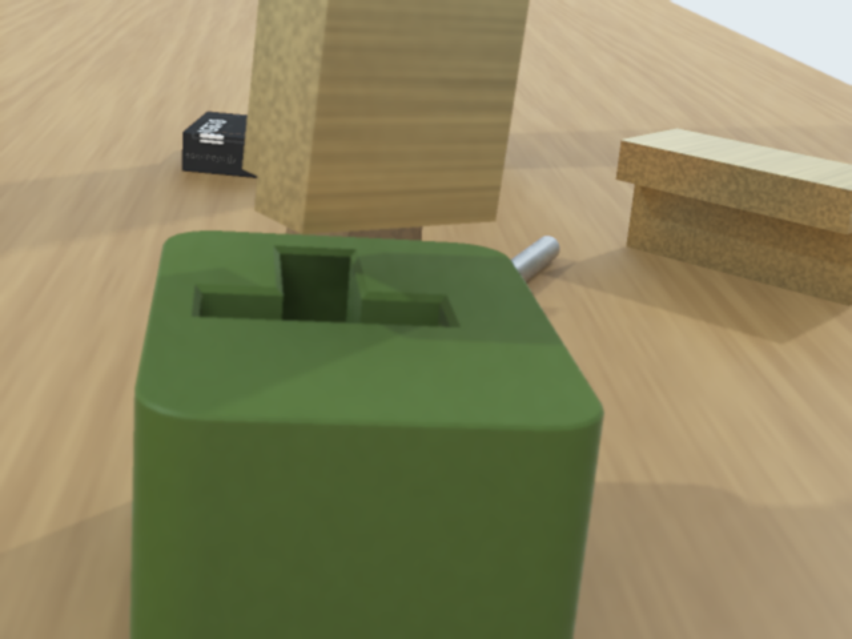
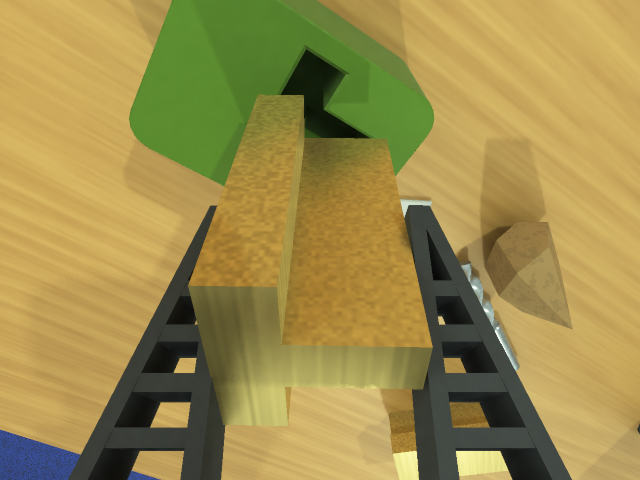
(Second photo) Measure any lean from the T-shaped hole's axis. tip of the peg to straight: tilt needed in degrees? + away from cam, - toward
+3°
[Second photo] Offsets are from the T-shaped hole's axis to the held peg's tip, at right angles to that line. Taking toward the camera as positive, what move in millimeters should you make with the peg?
1 mm
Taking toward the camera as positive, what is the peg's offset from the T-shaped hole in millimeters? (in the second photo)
-1 mm
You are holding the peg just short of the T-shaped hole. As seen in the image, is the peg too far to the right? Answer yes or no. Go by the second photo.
No
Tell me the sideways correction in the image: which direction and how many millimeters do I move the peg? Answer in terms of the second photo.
Right, 1 mm
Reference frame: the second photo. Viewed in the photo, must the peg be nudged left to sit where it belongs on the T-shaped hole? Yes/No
No
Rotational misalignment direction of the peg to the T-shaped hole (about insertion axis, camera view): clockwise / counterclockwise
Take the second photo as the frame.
counterclockwise
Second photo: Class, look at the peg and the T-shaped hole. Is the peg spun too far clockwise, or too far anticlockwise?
anticlockwise
